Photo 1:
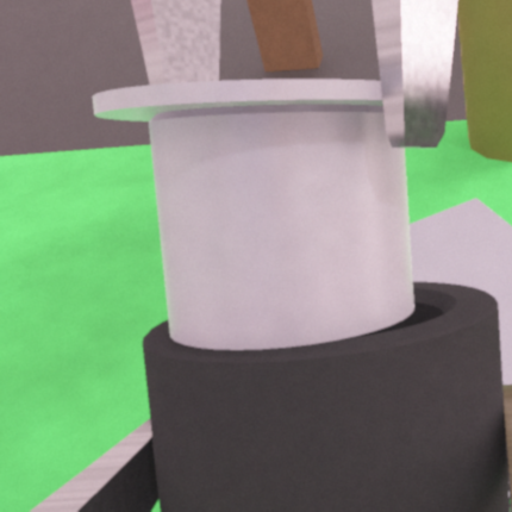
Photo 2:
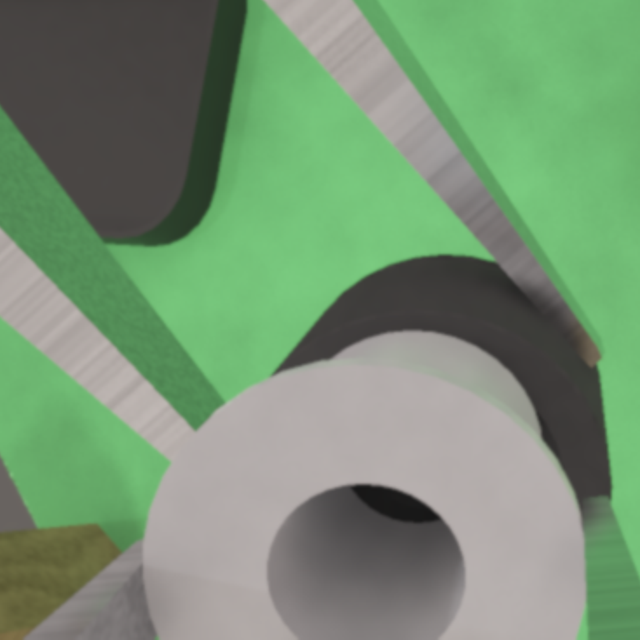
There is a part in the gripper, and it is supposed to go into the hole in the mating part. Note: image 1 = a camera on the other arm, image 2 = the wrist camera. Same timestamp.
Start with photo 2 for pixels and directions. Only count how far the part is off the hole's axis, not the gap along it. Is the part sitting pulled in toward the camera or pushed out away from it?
Pulled in toward the camera, 5.1 mm.

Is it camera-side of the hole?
Yes.

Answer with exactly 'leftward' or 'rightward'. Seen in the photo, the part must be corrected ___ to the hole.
rightward

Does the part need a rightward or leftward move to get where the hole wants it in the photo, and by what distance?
Rightward, 2.2 mm

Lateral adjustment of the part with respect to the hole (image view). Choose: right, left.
Right
